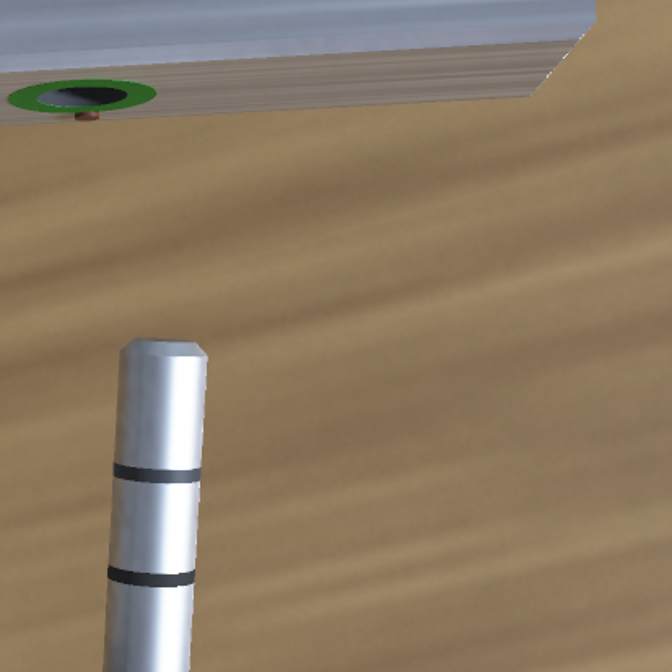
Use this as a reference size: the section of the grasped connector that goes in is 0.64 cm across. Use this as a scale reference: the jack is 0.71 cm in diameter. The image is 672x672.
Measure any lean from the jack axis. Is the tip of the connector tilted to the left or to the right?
The tip is tilted to the right.
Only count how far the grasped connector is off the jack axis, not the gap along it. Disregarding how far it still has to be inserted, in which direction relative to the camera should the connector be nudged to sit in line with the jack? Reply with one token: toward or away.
away
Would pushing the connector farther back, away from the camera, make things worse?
No
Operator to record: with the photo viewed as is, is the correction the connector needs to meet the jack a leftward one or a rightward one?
Leftward
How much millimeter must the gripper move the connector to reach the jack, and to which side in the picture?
5 mm to the left
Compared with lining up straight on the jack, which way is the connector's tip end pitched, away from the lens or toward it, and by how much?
Toward the lens, 8.3°
